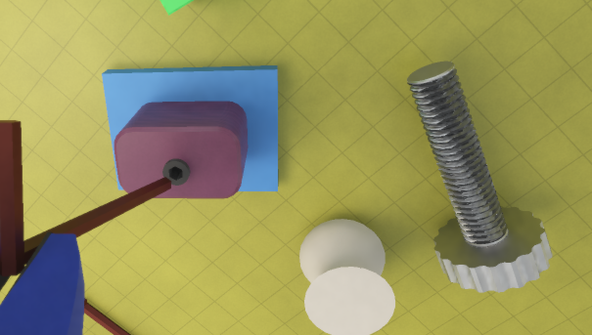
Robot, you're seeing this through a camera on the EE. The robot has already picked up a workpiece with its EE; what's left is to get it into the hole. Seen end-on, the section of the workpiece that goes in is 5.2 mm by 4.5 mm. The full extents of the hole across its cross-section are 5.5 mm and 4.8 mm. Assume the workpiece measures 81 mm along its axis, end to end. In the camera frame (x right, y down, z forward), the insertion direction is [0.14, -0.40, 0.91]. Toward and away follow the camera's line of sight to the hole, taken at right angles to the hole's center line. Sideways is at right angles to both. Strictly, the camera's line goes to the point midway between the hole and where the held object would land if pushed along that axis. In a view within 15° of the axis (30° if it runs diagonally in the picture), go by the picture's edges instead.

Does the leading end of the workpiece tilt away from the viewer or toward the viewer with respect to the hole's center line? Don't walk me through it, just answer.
away

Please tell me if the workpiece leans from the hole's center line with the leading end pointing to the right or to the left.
right

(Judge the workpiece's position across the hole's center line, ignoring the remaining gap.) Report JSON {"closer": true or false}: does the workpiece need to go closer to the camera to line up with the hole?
{"closer": true}

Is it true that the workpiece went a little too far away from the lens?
Yes
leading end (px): (165, 183)
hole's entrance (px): (175, 173)
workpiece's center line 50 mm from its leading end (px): (87, 221)
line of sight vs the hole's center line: 28°
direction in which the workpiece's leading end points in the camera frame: [0.31, -0.15, 0.94]
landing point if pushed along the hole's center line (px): (168, 178)
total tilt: 18°
